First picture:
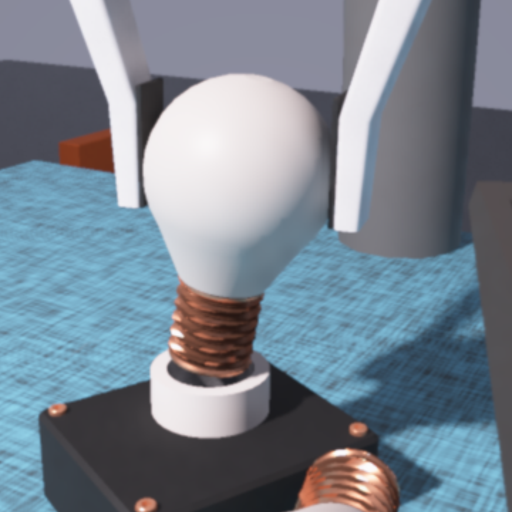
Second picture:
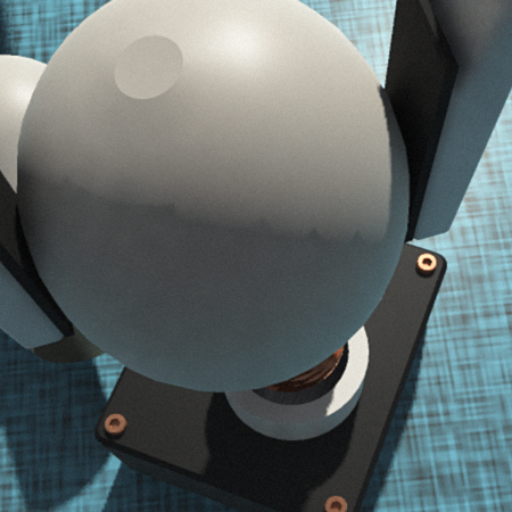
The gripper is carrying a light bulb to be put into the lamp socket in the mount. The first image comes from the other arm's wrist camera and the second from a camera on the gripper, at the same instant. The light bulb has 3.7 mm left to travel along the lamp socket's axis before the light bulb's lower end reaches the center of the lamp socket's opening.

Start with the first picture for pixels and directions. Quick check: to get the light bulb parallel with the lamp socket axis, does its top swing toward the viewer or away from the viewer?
away
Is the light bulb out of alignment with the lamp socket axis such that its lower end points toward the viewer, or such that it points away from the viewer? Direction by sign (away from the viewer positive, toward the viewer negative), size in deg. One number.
2.1
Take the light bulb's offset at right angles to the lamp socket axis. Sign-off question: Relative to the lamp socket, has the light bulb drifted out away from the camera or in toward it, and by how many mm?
In toward the camera, 0.8 mm
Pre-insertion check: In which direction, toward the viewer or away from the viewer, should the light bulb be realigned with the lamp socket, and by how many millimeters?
Away from the viewer, 0.8 mm
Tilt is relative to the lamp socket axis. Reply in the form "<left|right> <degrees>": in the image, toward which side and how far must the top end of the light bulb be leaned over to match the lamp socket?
left 9.2
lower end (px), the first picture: (208, 357)
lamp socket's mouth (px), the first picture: (210, 367)
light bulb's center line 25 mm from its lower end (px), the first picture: (222, 281)
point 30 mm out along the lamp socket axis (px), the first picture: (210, 274)
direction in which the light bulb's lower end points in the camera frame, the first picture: [-0.18, 0.92, 0.35]
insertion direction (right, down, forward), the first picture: [-0.01, 0.94, 0.33]
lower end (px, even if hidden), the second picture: (290, 340)
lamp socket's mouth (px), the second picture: (291, 350)
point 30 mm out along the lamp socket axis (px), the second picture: (287, 288)
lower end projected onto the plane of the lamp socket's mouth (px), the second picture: (291, 347)
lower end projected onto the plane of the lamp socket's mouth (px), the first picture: (209, 368)
